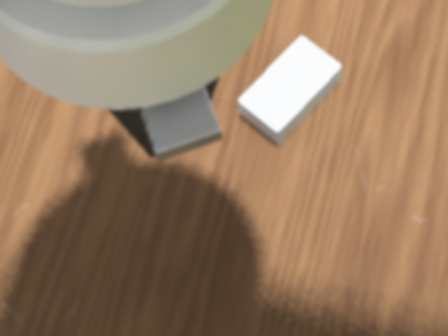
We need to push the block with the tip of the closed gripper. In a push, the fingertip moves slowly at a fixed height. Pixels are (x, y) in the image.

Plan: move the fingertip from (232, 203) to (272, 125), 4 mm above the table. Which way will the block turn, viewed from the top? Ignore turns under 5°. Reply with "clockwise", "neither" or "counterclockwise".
neither
